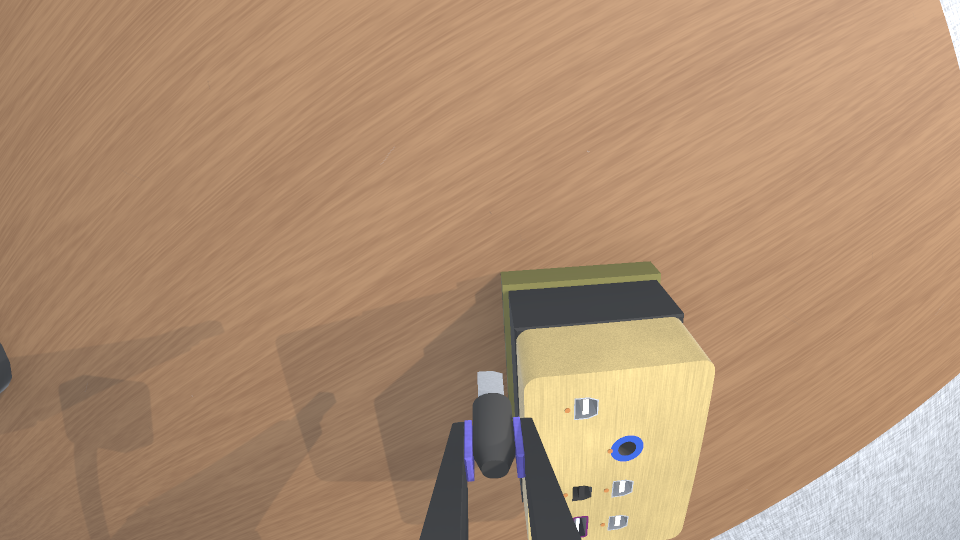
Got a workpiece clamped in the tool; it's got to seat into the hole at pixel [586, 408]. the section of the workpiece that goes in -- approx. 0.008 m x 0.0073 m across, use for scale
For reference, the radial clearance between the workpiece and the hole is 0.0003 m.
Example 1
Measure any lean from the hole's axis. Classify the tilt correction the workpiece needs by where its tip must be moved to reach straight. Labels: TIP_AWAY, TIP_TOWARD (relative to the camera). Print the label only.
TIP_AWAY
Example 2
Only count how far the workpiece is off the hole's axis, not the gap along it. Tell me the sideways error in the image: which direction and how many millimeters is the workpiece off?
Left, 29 mm
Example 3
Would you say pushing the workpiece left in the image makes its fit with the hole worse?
Yes
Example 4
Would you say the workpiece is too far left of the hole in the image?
Yes
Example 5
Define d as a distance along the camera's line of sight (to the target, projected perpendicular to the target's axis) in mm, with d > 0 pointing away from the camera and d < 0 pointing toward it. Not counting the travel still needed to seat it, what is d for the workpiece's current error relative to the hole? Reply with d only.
-29
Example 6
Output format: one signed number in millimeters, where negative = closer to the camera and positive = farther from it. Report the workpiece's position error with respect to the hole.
-29
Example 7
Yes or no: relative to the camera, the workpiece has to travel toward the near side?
No
